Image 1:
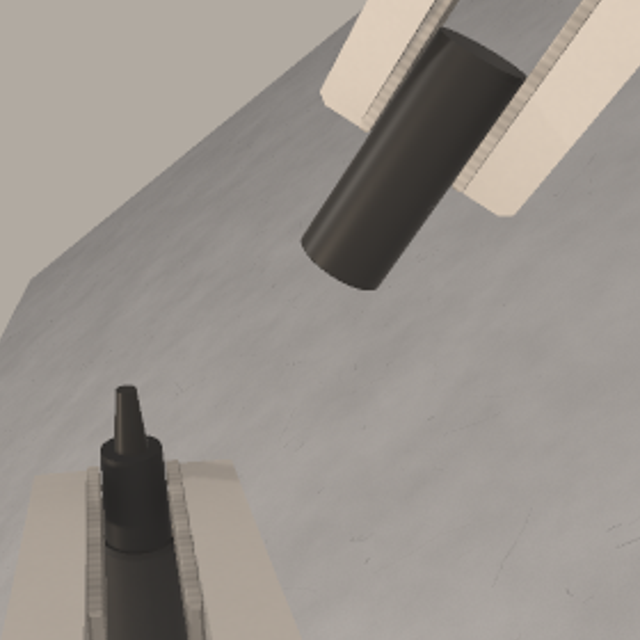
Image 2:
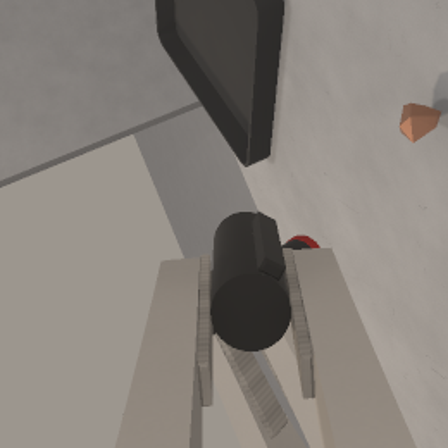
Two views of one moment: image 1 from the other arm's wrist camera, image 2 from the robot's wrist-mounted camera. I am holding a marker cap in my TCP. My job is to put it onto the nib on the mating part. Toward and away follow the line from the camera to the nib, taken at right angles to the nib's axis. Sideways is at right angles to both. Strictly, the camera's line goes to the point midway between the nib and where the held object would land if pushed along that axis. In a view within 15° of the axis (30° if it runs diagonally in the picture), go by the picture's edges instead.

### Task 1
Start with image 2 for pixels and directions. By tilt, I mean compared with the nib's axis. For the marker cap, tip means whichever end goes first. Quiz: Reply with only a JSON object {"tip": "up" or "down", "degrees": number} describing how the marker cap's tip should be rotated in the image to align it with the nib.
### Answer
{"tip": "down", "degrees": 17}
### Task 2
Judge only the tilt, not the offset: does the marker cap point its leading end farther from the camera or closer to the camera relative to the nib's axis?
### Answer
farther
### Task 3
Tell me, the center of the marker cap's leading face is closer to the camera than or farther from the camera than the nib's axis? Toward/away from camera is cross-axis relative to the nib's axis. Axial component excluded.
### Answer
closer
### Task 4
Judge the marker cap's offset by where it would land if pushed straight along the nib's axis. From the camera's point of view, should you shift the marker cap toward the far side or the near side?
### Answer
The far side
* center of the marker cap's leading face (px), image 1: (339, 263)
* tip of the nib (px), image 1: (126, 389)
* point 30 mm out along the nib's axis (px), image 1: (106, 166)
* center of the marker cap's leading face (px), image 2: (245, 242)
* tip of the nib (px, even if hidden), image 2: (201, 334)
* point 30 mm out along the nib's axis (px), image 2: (116, 400)
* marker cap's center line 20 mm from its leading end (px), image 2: (248, 277)
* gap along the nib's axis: 9.8 mm
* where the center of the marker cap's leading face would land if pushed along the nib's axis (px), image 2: (269, 226)
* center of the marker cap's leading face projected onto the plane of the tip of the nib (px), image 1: (341, 327)
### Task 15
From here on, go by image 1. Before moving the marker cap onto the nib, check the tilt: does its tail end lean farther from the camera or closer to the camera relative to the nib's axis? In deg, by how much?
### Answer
11° closer
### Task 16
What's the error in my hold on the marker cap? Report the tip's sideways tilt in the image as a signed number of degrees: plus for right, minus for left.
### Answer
-32°
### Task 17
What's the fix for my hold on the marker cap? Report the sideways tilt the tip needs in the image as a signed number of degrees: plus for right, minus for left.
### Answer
32°
